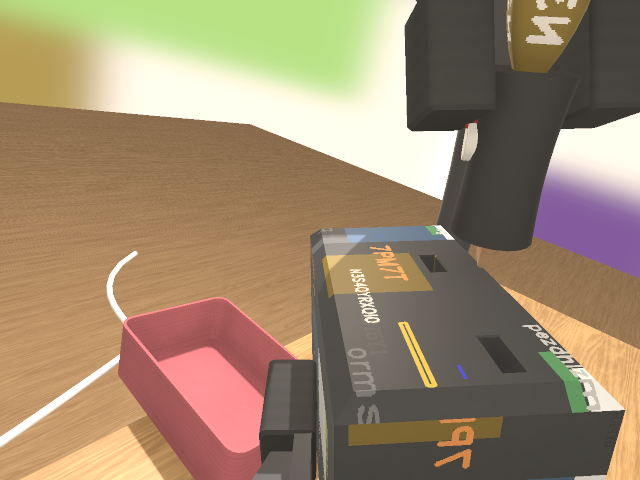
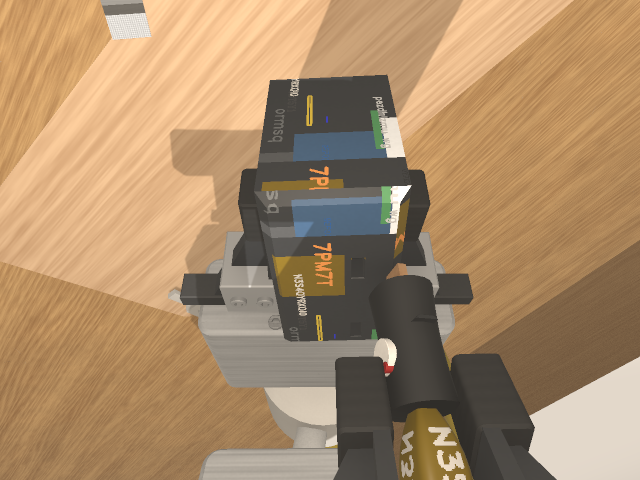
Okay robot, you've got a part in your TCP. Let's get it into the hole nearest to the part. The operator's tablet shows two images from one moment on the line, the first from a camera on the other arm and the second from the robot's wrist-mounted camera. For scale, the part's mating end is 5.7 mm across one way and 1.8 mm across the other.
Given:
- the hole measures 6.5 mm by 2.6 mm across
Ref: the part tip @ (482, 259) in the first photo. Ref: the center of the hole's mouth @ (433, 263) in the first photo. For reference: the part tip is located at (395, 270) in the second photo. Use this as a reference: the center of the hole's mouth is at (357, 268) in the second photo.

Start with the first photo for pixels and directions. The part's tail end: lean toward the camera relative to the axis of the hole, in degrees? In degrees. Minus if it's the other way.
+5

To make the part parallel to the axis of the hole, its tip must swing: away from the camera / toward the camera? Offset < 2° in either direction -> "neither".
toward

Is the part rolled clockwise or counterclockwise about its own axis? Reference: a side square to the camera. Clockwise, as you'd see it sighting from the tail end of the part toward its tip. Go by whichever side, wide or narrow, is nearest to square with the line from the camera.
counterclockwise

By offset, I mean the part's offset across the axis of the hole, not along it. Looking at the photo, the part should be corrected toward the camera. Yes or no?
Yes

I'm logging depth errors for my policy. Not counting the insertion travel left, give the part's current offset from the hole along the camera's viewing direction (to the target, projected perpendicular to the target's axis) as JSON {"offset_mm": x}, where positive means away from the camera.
{"offset_mm": 3}

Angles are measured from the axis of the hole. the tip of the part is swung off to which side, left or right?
left

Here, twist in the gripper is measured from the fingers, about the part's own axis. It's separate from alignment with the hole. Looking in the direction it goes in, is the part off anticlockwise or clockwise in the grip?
clockwise

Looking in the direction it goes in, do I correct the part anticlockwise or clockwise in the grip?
anticlockwise

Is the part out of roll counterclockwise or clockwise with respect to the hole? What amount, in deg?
clockwise, 19°

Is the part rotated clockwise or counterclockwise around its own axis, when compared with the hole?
clockwise
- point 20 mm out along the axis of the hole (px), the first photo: (444, 134)
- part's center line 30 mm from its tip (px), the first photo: (532, 55)
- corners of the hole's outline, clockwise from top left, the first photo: (419, 255), (434, 255), (447, 271), (431, 271)
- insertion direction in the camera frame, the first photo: [0.01, 0.94, 0.35]
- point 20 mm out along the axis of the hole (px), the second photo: (365, 357)
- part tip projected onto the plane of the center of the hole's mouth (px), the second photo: (395, 268)
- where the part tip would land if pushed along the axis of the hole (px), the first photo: (481, 262)
